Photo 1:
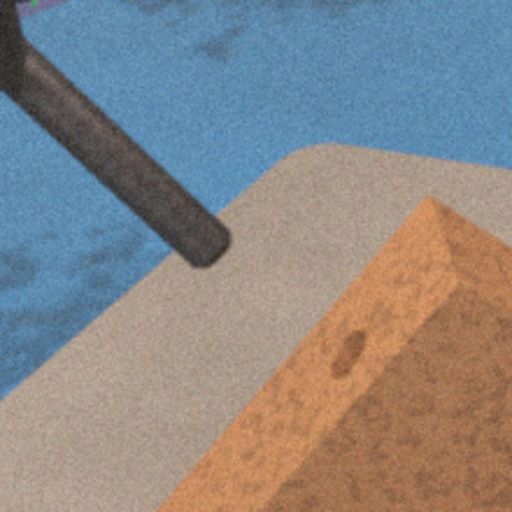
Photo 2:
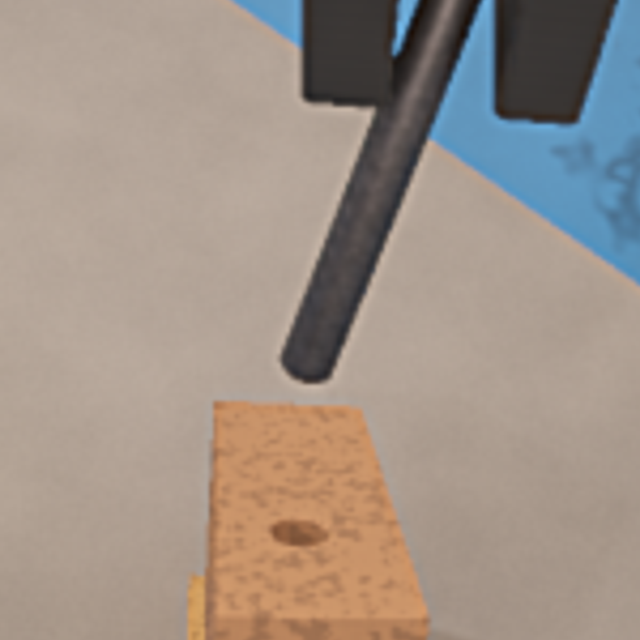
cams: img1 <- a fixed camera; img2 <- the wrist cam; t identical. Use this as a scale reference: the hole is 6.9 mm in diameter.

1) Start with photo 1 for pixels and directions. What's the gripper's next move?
Swing the grasped peg's back end 13° toward the bottom of the picture and 11° to the near side, pivoting on its tip. Move the grasped peg 2 mm toward the bottom of the picture and 3 mm to the far side. Then push it straight in.
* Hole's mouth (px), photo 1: (347, 353)
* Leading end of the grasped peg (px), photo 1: (218, 255)
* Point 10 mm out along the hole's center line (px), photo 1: (281, 316)
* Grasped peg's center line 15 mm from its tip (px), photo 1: (123, 166)
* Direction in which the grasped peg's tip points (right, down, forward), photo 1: [0.65, 0.68, 0.34]
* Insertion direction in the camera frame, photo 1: [0.69, 0.47, 0.54]
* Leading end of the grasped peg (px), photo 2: (302, 373)
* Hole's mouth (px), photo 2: (299, 531)
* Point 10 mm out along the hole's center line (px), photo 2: (305, 457)
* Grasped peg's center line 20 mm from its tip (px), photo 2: (366, 213)
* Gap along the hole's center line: 22 mm
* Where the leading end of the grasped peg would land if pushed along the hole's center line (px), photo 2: (289, 544)
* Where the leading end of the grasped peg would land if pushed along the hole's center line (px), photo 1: (365, 341)
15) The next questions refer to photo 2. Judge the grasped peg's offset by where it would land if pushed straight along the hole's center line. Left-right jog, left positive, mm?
-1 mm
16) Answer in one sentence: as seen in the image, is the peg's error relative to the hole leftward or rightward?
Its error is leftward.
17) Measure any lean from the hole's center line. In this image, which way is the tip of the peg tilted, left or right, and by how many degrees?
Left, 15 degrees
